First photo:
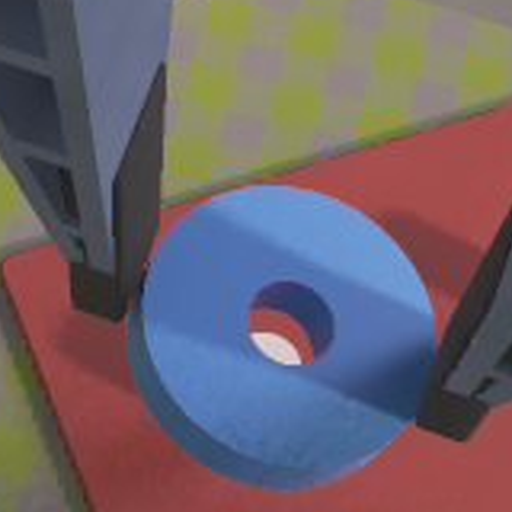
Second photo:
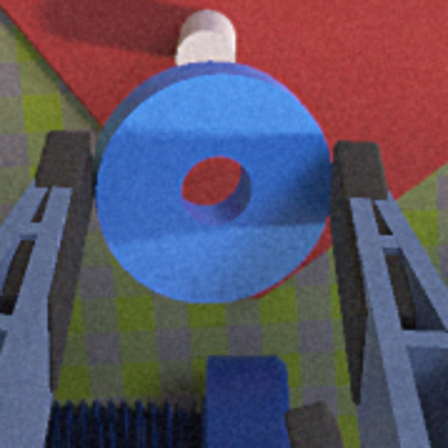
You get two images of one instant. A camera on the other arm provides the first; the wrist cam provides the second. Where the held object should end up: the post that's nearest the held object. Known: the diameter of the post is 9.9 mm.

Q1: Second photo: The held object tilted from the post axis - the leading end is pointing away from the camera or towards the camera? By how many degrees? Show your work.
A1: Leading end at (206, 172)
10 mm back along its center line: (219, 195)
If it were straight, that would be at (205, 195)
The difference has a component of 0.0 px towards the camera
At about 6.64 px/mm, that's 0.0 / 6.64 = 0.0 mm
Its back end leans asin(0.0 / 10) = 0° that way
=> 0°
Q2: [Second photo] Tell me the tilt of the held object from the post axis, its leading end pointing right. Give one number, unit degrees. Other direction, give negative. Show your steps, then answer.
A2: Leading end at (206, 172)
10 mm back along its center line: (219, 195)
If it were straight, that would be at (205, 195)
The difference has a component of 13.4 px right
At about 7.01 px/mm, that's 13.4 / 7.01 = 1.9 mm
Its back end leans asin(1.9 / 10) = 11° that way, so its leading end points left
=> -11
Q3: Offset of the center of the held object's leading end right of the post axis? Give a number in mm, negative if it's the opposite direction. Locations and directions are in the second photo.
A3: 1.0
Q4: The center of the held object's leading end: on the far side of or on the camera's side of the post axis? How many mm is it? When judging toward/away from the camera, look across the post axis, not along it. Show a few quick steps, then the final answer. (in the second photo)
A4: The second photo: leading end at (206, 172), post at (206, 59)
The first photo: leading end at (269, 349), post at (263, 365)
Let g be the gap along the axis, d the offset away from the second photo's camera, and s the offset to the right in the second photo
s ≈ 1.0 mm
In the second photo it looks 17.0 mm out along the axis: 0.24 g + 0.97 d - 0.01 s = 17.0
In the first photo it looks 2.0 mm out along the axis: 0.46 g - 0.89 d - 0.08 s = 2.0
Solving: g = 26.0 mm, d = 11.1 mm
=> 11.1 mm to the far side
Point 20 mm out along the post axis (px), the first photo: (284, 294)
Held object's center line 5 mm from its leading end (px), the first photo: (282, 333)
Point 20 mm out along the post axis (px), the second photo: (204, 91)
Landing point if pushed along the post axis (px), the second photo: (209, 123)
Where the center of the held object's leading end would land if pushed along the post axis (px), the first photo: (243, 438)
